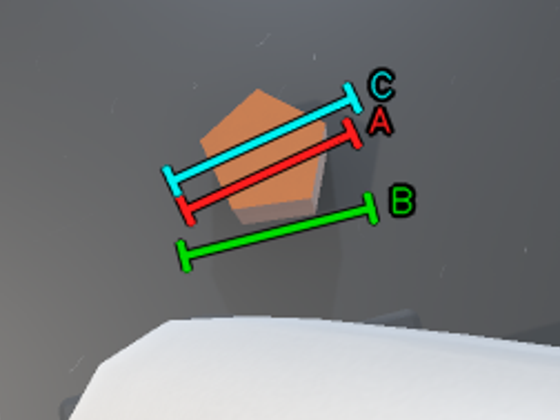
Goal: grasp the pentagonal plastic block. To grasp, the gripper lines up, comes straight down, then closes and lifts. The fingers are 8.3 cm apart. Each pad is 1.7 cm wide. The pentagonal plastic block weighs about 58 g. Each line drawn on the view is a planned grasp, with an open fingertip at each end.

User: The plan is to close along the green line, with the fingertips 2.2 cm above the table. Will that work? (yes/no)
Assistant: no
